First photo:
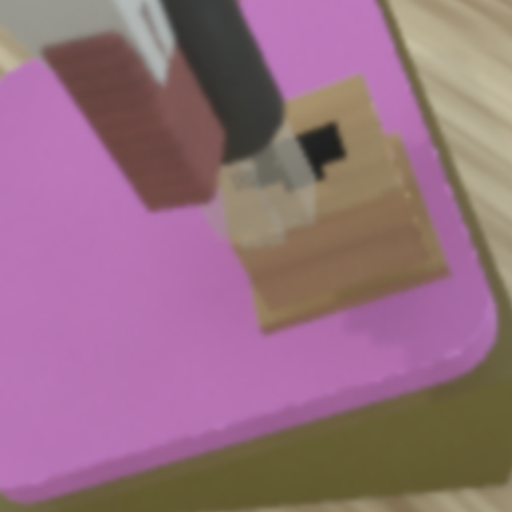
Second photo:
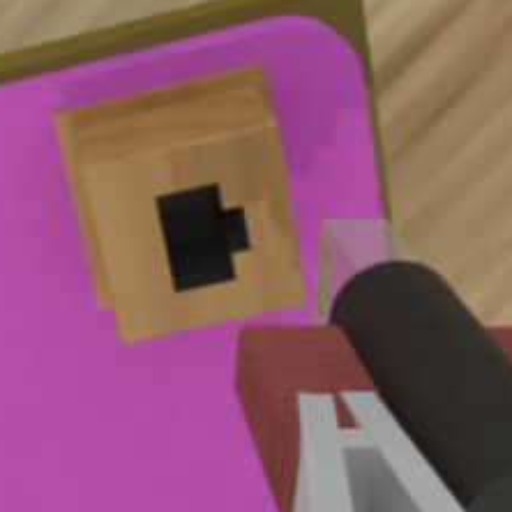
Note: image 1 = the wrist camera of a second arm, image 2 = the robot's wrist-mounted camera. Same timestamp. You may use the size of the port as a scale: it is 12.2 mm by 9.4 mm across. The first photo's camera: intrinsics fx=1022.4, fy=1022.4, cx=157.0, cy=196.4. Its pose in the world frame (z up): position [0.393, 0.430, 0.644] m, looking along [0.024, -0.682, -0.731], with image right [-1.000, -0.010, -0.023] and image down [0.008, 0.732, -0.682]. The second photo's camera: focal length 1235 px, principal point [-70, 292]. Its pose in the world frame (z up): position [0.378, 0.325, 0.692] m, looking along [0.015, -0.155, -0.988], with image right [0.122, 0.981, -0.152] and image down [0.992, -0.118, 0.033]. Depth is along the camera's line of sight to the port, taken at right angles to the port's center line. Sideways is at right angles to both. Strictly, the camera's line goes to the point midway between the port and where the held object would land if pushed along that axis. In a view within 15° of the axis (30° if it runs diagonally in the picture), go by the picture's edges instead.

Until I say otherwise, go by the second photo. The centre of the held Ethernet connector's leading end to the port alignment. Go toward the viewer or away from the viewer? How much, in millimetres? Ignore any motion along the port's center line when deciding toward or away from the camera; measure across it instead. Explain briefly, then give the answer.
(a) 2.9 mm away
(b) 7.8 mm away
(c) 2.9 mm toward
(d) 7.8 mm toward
The second photo: tip at [348, 269], port at [196, 238]
The first photo: tip at [267, 210], port at [297, 154]
Let g be the gap along the axis, d the offset away from the second photo's camera, and s the offset to the right in the second photo
s ≈ 12.9 mm
In the second photo it looks 8.8 mm out along the axis: 0.38 g + 0.92 d - 0.11 s = 8.8
In the first photo it looks -4.4 mm out along the axis: 0.7 g - 0.1 d - 0.71 s = -4.4
Solving: g = 7.9 mm, d = 7.8 mm
Final answer: d
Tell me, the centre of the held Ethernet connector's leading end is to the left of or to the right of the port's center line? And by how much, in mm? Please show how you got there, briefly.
Tip at [348, 269], port at [196, 238]
Gap along the axis ≈ 7.9 mm
Pushed straight in, it lands at [330, 242]
Its miss has a component of 117.5 px to the right
Scale that way ≈ 9.11 px/mm
Offset = 117.5 / 9.11 = 12.9 mm
Final answer: 12.9 mm right
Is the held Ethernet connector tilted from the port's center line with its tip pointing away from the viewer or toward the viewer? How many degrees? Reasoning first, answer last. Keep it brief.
If it were straight, the held Ethernet connector would be seen about 27° from end-on
It's seen about 27° from end-on
Its tail end leans 27 - 27 = 0°
Final answer: 0 degrees
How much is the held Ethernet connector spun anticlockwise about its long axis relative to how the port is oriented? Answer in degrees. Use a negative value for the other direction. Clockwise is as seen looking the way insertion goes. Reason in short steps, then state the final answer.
Across its tip, its midline runs from [306, 268] to [389, 269]
Matched to the port, that would run from [306, 278] to [390, 260]
So it's rolled about 14° clockwise
Final answer: -14
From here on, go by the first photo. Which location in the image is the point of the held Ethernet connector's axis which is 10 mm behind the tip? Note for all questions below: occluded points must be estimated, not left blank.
[238, 157]
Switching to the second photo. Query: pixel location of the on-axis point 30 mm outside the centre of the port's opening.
[241, 356]
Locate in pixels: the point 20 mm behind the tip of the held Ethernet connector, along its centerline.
[402, 352]
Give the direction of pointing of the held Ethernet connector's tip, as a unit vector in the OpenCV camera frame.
[0.06, -0.40, 0.91]
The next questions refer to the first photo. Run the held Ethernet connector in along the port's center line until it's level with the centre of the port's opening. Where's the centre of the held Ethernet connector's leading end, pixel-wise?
[288, 248]
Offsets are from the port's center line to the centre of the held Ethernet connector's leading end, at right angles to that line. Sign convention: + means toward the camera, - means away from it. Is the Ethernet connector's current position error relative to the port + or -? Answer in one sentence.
The error is +.
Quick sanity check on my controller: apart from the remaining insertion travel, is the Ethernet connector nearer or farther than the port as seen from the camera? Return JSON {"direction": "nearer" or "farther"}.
{"direction": "nearer"}
